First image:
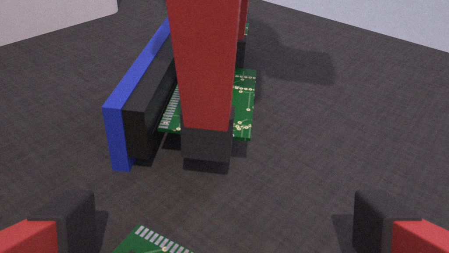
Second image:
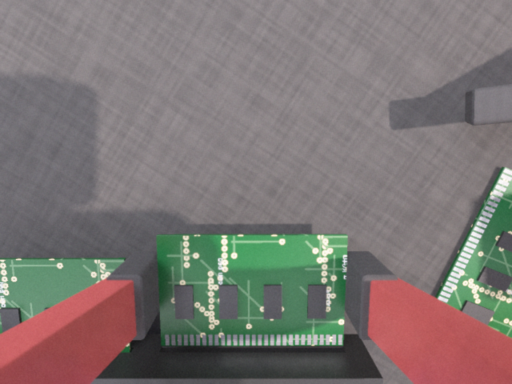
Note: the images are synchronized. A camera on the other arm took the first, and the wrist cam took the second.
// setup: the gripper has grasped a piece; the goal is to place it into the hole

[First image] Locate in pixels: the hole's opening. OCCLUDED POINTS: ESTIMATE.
[170, 92]
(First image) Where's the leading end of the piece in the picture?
[174, 92]
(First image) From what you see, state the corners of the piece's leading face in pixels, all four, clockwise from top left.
[186, 63], [186, 66], [158, 129], [157, 126]
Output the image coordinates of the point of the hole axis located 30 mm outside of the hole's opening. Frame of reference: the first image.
[234, 99]
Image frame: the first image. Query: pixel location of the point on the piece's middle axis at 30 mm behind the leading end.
[238, 99]
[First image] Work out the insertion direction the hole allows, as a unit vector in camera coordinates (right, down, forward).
[-0.99, -0.11, 0.06]
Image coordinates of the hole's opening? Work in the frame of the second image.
[252, 349]
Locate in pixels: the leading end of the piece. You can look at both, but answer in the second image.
[252, 344]
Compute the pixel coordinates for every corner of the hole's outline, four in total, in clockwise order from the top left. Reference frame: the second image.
[162, 346], [343, 346], [345, 351], [160, 352]
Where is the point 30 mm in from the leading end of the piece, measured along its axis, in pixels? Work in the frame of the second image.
[252, 256]
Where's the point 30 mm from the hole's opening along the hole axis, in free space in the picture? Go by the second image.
[252, 261]
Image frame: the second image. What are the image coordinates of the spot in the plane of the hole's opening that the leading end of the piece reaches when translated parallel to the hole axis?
[252, 349]
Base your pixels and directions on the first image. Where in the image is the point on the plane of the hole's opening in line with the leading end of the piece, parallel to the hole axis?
[170, 91]
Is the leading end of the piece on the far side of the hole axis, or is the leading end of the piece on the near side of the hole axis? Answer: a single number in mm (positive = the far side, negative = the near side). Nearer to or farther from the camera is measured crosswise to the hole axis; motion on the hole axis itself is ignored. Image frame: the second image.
-0.2
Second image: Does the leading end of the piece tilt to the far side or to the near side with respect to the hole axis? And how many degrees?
0°
